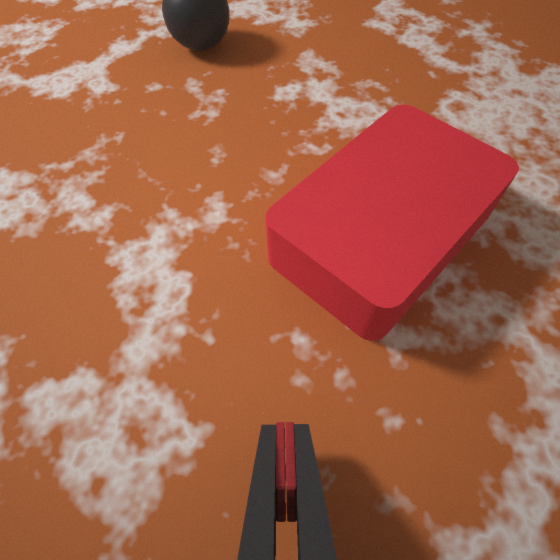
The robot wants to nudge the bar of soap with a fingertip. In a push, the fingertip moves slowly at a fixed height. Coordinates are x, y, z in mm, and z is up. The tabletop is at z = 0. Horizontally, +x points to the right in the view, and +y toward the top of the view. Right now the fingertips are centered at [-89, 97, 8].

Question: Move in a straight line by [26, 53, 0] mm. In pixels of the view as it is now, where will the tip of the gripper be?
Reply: [361, 274]

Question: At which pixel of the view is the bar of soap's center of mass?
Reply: [389, 212]

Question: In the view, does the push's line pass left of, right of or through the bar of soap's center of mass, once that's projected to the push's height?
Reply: Through it

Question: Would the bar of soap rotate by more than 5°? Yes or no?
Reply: No
